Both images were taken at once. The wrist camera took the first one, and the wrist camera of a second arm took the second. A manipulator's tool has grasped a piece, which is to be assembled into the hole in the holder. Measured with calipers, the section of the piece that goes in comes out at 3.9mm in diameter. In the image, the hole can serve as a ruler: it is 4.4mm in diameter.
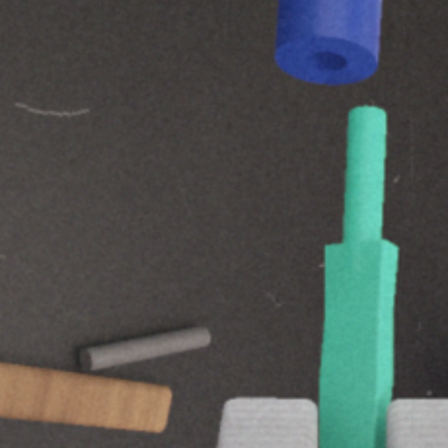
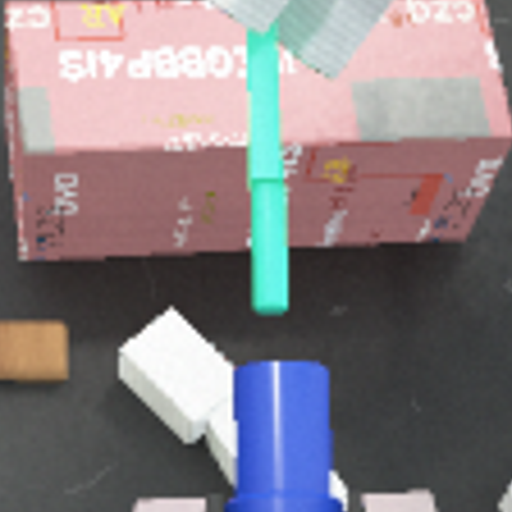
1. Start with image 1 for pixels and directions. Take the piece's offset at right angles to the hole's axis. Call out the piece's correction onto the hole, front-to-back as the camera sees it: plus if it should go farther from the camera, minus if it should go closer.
+1.9 mm

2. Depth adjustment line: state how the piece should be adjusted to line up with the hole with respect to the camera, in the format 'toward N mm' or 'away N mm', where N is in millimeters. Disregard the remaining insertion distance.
away 1.9 mm

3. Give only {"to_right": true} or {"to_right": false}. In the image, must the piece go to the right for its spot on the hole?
{"to_right": false}

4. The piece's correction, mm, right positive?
-4.6 mm
